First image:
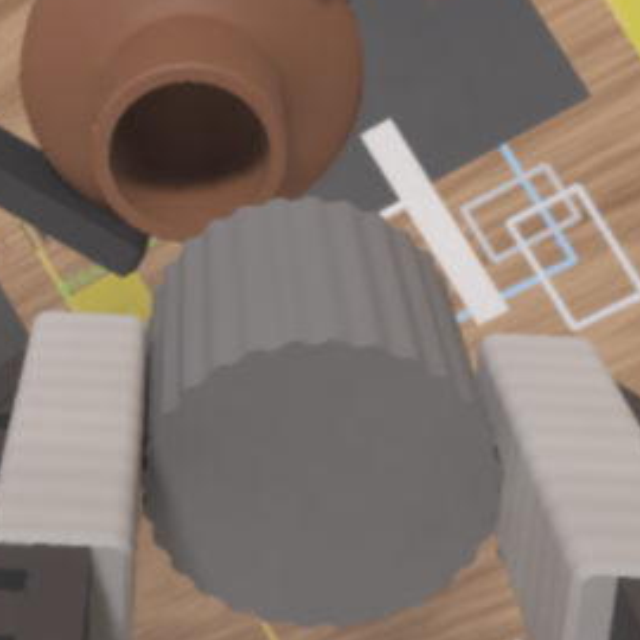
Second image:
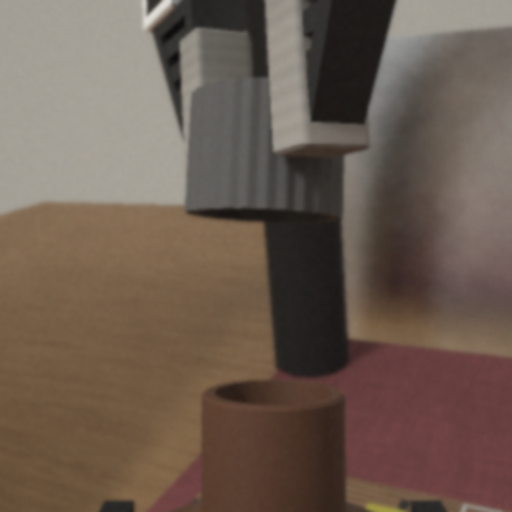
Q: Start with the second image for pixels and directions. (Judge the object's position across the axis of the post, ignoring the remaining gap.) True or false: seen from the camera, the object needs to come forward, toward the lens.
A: True

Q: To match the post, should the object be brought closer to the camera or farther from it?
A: Closer

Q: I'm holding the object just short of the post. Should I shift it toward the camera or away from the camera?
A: I should shift it toward the camera.

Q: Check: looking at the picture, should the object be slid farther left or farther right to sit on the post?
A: Farther right

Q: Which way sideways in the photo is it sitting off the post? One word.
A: left

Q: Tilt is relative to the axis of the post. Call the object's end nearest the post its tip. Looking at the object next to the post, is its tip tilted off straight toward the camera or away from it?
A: Its tip is tilted off toward the camera.

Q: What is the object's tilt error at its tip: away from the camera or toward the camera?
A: The tip is off by 2° toward the camera.

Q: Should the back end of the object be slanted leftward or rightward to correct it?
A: It should be slanted leftward.

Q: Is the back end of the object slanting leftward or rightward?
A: It slants rightward.
